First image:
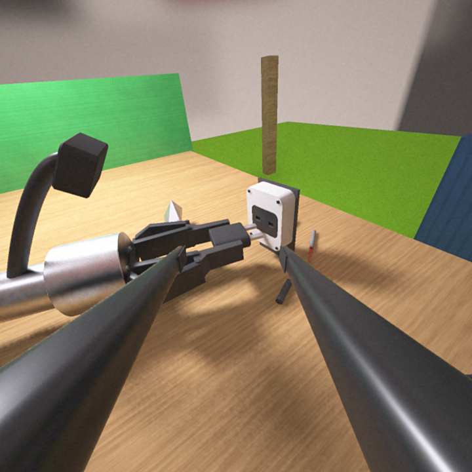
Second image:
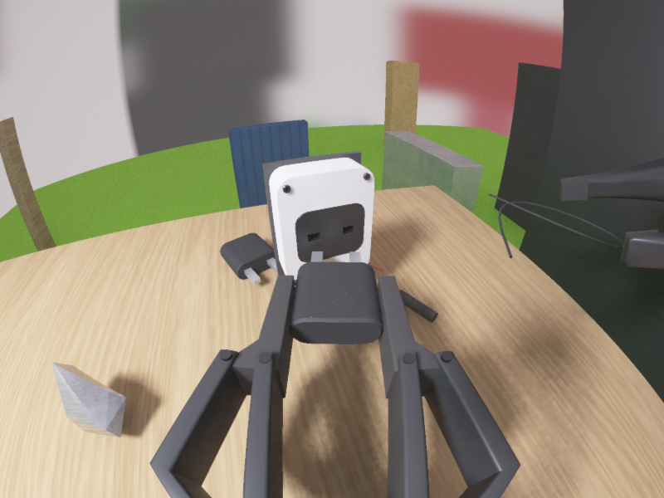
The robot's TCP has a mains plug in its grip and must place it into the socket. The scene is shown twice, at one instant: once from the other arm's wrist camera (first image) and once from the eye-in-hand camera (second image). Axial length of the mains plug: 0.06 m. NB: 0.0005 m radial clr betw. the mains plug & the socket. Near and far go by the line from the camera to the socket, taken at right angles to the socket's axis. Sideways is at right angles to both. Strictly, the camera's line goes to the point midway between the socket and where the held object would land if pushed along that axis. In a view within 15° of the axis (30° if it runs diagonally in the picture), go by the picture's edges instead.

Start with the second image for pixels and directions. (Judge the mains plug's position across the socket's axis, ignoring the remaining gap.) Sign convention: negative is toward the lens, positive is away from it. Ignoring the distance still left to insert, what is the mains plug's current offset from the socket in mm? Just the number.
7.7
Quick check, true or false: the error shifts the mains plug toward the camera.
False
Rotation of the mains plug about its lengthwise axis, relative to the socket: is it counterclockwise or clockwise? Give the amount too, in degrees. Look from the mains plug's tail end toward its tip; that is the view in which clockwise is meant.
1° clockwise
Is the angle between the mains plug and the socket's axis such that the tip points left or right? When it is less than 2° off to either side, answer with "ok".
right
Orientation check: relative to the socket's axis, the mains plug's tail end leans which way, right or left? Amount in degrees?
19° left
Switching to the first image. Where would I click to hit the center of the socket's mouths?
x=264, y=221
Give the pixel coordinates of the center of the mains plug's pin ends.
x=259, y=230
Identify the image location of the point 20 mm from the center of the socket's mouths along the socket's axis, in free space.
x=252, y=227
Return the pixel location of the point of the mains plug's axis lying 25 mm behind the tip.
x=240, y=234
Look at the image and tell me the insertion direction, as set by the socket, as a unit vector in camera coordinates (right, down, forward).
[0.77, -0.42, 0.49]
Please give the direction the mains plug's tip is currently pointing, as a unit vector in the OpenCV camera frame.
[0.95, -0.24, 0.20]
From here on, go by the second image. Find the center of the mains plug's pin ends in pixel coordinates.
x=336, y=253
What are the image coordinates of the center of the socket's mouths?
x=331, y=233
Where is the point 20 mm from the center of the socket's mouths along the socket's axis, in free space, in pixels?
x=345, y=251
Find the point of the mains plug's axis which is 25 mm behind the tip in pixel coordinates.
x=336, y=281
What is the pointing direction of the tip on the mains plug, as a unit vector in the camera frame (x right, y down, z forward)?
[0.01, -0.56, 0.83]
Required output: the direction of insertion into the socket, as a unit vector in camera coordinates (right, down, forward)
[-0.37, -0.52, 0.77]
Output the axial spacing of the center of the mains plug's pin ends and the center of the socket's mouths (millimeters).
8.1
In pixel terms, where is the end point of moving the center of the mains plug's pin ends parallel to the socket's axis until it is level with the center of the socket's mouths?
x=331, y=246
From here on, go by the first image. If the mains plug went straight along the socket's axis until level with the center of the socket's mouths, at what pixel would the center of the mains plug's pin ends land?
x=263, y=227
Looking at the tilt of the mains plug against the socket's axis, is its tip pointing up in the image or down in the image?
down
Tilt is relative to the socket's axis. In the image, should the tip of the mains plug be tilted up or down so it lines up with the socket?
up
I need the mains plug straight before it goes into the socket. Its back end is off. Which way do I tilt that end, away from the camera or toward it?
Toward the camera.
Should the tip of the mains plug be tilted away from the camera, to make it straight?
Yes
